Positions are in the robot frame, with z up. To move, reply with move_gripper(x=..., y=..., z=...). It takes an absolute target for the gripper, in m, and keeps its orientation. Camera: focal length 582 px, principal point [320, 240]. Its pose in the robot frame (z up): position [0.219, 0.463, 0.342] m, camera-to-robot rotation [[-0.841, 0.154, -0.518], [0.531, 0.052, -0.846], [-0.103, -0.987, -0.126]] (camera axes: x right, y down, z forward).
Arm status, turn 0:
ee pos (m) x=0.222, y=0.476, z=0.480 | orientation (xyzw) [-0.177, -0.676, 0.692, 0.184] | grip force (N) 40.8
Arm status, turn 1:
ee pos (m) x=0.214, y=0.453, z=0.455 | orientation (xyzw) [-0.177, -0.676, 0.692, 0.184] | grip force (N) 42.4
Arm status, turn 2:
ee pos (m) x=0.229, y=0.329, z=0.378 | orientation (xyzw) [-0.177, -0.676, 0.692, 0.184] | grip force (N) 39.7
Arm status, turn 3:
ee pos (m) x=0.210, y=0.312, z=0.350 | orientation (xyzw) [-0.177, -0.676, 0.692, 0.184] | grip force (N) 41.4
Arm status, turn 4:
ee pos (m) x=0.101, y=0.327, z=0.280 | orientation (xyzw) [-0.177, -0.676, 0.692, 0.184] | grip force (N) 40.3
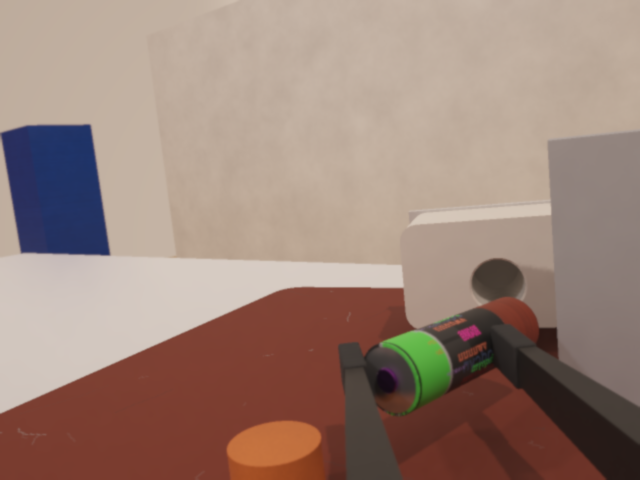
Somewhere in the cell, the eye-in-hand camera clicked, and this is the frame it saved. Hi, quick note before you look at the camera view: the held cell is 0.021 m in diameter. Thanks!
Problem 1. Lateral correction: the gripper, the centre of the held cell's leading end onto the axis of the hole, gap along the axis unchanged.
move_gripper(x=0.103, y=0.325, z=0.285)
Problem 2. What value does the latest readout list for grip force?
40.3 N
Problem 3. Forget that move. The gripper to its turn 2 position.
move_gripper(x=0.229, y=0.329, z=0.378)
